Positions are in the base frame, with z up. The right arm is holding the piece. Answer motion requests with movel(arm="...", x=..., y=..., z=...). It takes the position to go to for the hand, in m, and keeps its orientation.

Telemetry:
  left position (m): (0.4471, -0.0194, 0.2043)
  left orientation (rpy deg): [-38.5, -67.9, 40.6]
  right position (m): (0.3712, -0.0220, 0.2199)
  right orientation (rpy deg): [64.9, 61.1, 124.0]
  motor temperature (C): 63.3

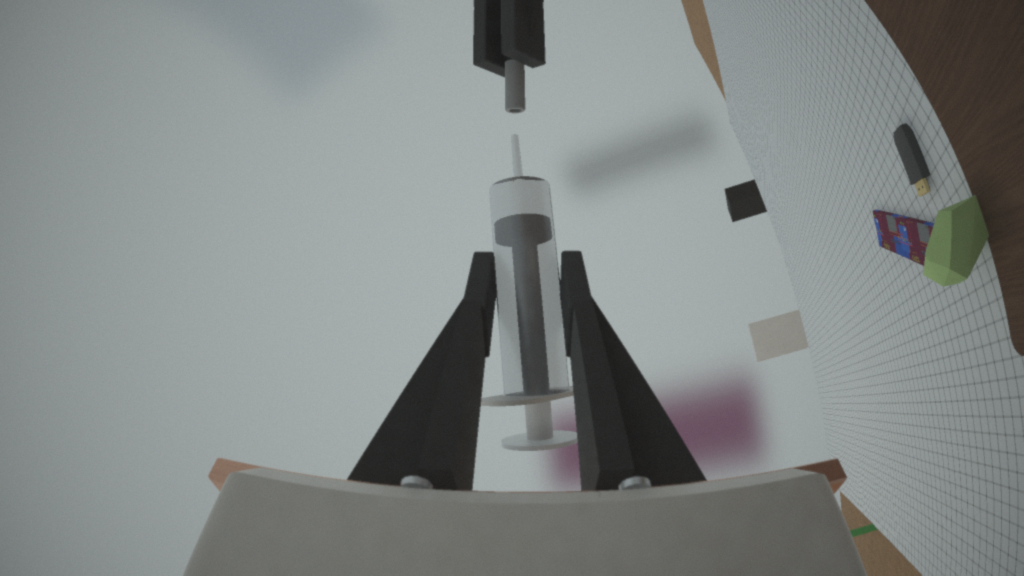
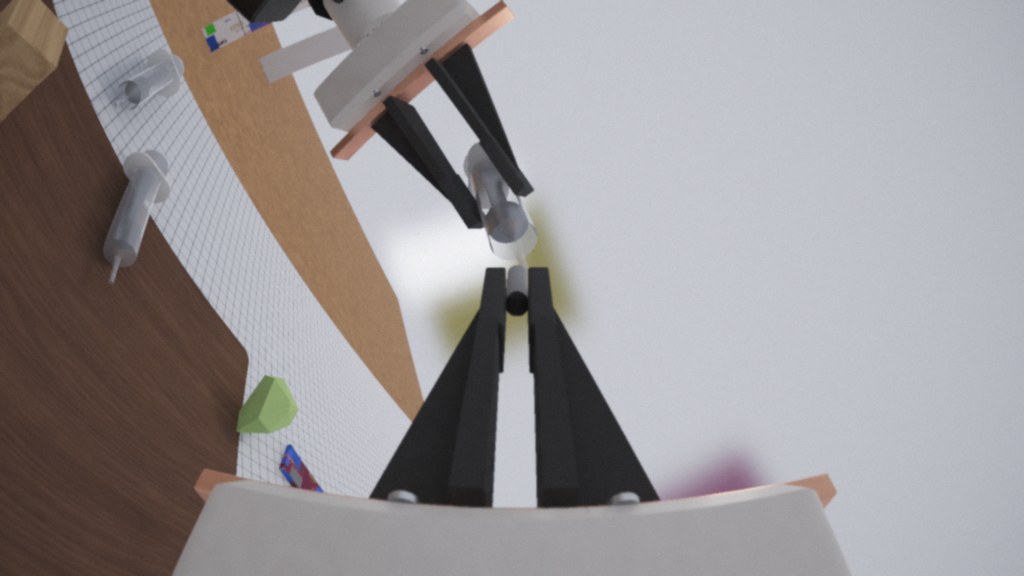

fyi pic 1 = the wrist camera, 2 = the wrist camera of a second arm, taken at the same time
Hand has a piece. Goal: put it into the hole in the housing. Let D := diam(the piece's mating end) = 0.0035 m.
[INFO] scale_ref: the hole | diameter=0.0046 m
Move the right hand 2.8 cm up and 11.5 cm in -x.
movel(arm="right", x=0.2562, y=-0.0220, z=0.2479)
